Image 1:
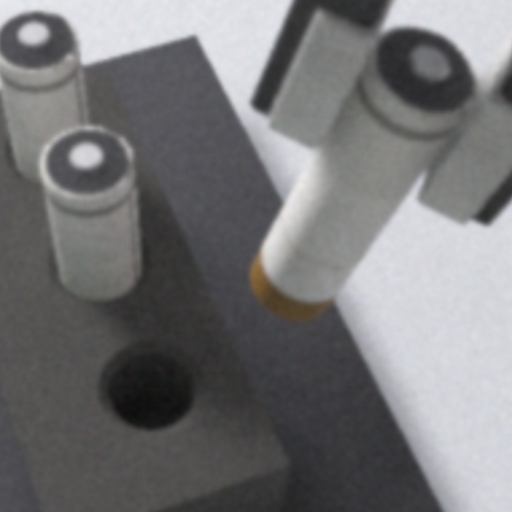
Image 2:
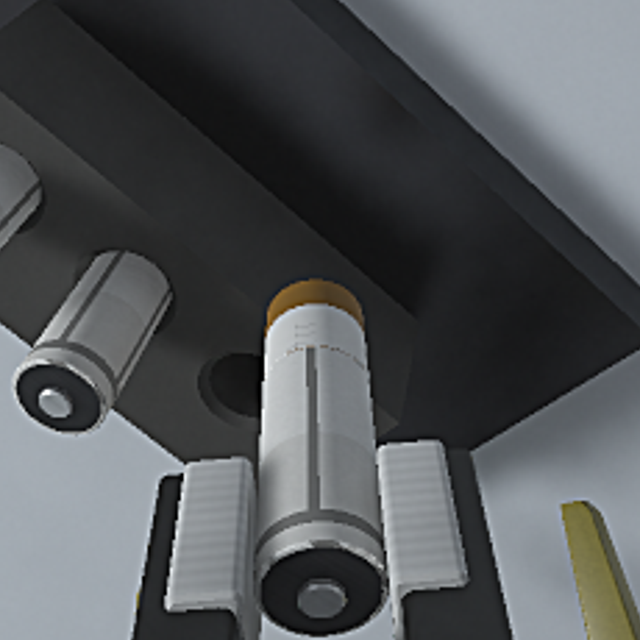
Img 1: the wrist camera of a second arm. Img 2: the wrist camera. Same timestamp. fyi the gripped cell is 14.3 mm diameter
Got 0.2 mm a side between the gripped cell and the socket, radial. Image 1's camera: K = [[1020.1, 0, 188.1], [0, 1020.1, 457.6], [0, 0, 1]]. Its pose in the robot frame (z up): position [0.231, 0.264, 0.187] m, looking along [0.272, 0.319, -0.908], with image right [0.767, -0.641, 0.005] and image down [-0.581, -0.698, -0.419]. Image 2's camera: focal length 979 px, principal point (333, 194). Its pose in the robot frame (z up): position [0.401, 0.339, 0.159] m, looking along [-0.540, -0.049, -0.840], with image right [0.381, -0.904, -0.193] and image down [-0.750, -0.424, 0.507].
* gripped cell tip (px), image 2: (314, 319)
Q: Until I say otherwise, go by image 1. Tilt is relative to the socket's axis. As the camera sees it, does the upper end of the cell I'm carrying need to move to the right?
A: No
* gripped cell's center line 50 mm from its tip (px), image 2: (321, 593)
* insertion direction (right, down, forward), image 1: [0.00, 0.42, 0.91]
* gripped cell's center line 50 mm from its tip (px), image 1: (425, 68)
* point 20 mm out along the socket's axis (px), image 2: (213, 480)
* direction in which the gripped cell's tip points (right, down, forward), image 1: [-0.23, 0.37, 0.90]
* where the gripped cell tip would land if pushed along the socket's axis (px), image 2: (325, 288)
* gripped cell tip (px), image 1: (291, 284)
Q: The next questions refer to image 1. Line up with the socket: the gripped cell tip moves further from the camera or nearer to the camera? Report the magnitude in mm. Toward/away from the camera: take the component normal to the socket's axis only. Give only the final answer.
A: nearer, 16.6 mm
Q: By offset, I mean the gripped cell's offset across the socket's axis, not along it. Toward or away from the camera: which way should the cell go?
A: Toward the camera
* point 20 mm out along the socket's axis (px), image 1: (147, 321)
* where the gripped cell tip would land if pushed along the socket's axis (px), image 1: (287, 310)
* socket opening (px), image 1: (151, 386)
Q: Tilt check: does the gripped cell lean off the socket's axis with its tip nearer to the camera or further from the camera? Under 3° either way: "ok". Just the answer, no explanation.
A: ok
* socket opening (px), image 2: (247, 392)
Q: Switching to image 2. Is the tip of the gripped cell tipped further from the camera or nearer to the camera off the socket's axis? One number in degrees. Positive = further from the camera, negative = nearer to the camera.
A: 7.7
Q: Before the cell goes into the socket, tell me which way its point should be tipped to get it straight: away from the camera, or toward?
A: Toward
